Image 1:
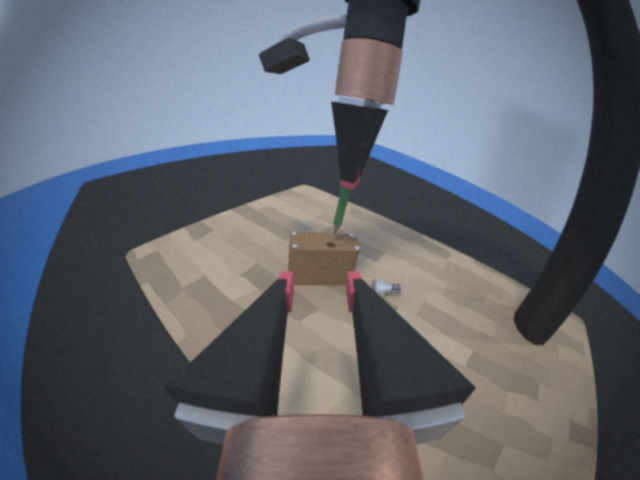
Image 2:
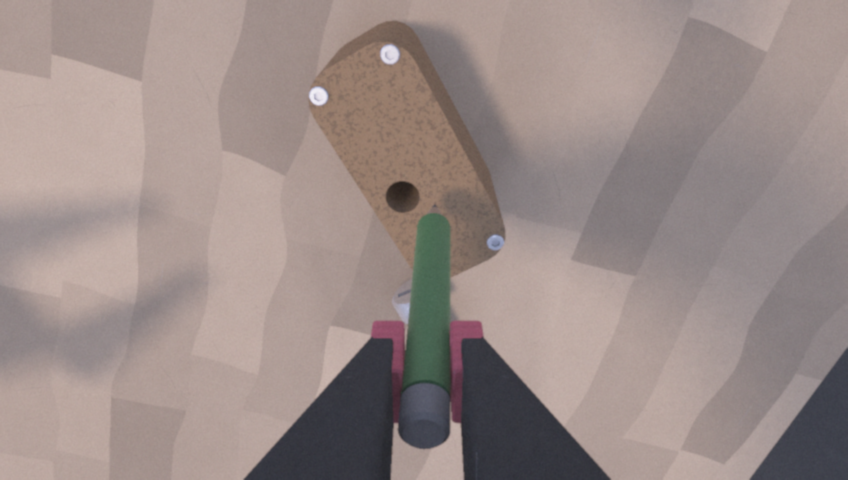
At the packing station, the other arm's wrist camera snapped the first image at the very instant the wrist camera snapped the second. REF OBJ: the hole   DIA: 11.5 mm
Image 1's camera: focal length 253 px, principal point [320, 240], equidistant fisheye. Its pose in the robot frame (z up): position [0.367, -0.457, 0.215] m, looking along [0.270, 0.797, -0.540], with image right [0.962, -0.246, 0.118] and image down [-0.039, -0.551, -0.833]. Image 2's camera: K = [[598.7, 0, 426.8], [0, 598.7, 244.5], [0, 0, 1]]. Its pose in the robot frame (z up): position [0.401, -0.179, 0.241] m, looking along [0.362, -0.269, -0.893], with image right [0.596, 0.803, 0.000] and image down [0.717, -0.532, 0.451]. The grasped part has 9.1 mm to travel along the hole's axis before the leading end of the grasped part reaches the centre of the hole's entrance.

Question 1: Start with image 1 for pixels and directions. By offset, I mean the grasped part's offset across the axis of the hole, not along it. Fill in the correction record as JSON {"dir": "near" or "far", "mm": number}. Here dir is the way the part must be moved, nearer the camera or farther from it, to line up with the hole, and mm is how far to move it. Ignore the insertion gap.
{"dir": "near", "mm": 10.5}
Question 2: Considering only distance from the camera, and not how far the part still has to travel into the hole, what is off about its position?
It is too far from the camera
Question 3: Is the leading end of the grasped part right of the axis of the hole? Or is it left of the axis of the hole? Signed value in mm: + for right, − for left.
2.1
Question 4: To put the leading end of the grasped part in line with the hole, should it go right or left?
left
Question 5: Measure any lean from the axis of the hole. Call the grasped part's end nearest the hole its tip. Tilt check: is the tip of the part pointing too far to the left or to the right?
left
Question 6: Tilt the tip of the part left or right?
Right
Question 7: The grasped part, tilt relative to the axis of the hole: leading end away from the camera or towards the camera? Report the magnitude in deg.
away, 3°
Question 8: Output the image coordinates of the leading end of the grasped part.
[334, 233]
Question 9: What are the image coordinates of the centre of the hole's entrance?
[331, 244]
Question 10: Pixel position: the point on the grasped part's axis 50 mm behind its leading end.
[344, 196]
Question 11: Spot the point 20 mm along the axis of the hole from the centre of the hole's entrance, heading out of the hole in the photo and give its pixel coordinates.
[333, 230]
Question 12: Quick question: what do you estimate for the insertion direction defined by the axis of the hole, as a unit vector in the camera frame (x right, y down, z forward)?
[-0.12, 0.83, 0.54]
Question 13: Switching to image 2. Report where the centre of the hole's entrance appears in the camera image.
[402, 197]
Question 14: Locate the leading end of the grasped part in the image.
[434, 206]
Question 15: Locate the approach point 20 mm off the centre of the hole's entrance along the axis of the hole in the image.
[400, 221]
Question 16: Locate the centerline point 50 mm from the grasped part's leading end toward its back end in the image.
[430, 298]
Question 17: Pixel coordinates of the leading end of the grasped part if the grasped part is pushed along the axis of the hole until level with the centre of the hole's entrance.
[434, 195]
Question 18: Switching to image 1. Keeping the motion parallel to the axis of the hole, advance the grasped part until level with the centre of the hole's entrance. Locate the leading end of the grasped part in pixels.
[333, 240]
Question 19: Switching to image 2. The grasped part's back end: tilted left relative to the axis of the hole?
yes
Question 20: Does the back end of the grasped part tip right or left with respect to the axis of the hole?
left
